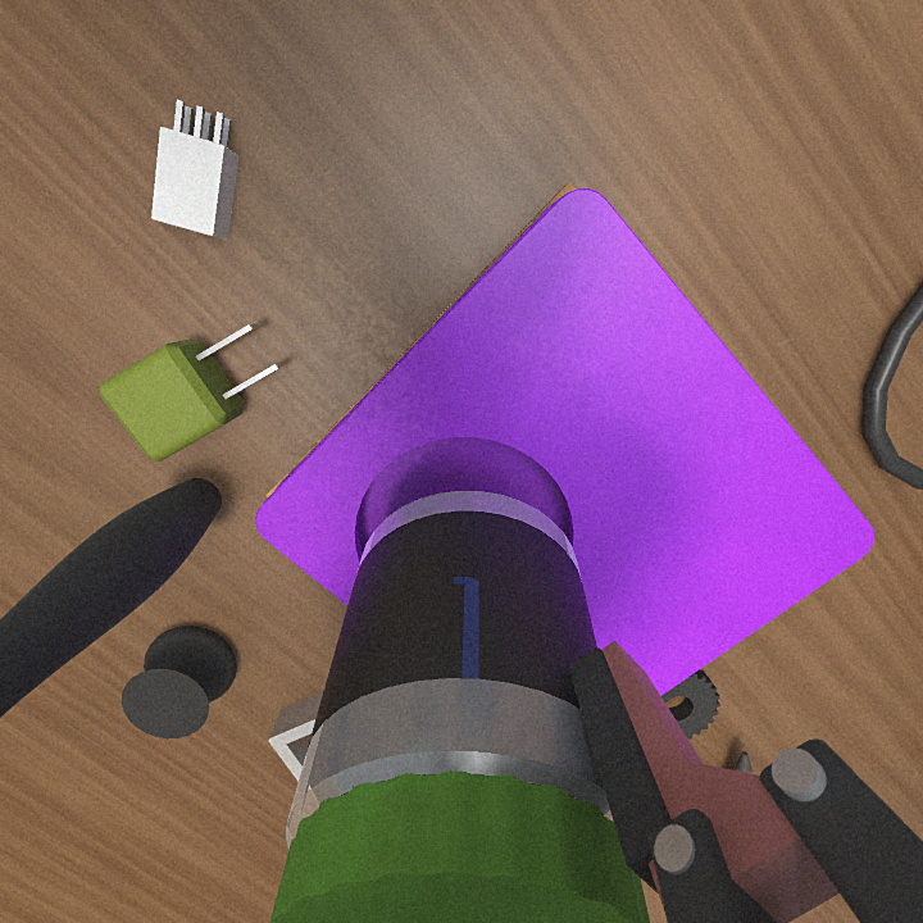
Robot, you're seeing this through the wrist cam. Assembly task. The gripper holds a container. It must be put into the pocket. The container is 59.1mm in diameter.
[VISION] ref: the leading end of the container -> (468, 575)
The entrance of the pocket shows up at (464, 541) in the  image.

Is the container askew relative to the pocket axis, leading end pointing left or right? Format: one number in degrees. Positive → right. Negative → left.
1

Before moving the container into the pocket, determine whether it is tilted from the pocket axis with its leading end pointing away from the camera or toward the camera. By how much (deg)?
toward, 11°

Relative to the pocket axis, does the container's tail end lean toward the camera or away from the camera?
away

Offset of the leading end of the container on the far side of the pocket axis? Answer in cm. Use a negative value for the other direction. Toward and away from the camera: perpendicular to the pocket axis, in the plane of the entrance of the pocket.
0.17

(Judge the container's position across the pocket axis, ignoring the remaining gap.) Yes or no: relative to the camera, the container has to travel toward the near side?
Yes
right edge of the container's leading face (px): (569, 577)
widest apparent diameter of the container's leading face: 200 px
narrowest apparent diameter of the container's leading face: 150 px
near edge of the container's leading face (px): (468, 493)
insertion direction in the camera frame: [0.01, -0.34, 0.94]
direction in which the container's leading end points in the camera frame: [0.03, -0.51, 0.86]
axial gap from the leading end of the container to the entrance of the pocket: 1.67 cm
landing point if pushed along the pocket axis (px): (468, 546)
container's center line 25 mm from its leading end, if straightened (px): (469, 634)
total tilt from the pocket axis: 11°
